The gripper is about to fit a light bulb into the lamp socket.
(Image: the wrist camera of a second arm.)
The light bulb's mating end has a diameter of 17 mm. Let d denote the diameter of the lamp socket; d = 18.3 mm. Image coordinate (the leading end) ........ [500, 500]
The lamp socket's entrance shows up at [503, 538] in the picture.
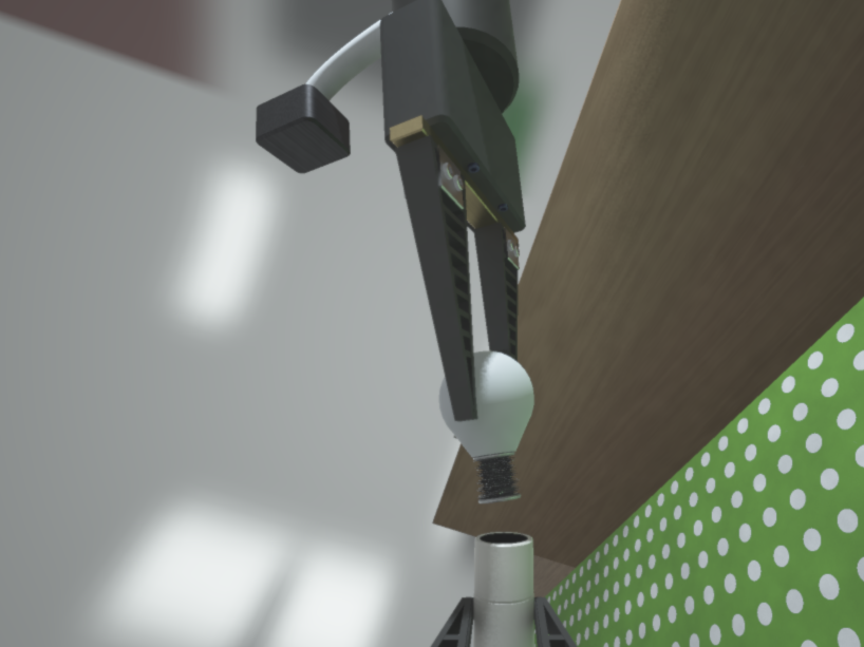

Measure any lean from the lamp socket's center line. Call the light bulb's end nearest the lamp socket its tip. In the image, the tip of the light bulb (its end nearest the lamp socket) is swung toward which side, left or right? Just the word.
right

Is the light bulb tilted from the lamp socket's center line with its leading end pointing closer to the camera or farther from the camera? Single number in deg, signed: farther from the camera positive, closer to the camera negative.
-4

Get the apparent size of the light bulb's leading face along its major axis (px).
41

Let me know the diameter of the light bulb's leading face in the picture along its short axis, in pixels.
3

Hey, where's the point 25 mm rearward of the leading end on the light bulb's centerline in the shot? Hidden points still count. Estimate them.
[491, 433]

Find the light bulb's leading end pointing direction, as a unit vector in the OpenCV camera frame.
[0.14, 0.95, -0.26]

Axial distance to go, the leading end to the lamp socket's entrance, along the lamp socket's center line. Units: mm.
13.9 mm

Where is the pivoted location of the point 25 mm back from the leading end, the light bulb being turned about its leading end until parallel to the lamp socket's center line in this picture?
[500, 432]

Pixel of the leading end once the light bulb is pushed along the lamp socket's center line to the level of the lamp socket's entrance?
[500, 539]

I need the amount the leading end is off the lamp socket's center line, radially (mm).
2.4
